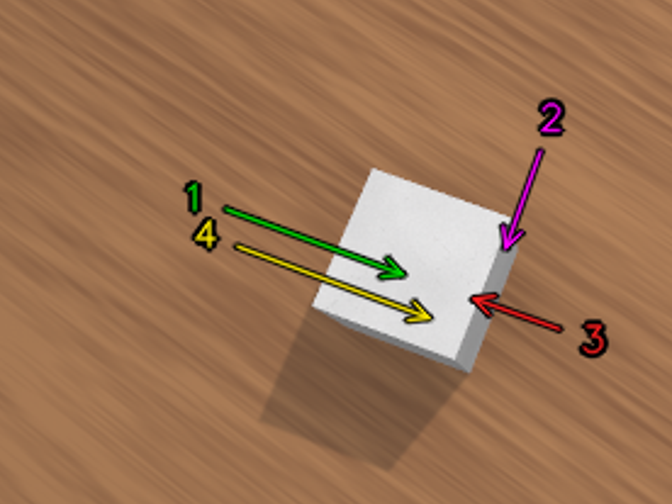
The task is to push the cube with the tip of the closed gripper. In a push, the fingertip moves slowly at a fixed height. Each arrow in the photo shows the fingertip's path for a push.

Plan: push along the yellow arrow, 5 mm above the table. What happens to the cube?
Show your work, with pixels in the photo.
The push goes from [237, 246] to [428, 317].
In the photo, it goes mostly right.
The center of mass is at [423, 275]. Projected to the push's height, it's at [431, 285].
The push's line passes below the center of mass.
Pushing right, below the center of mass, turns it counterclockwise.
Answer: It slides, and turns counterclockwise by about 70° (seen from above).
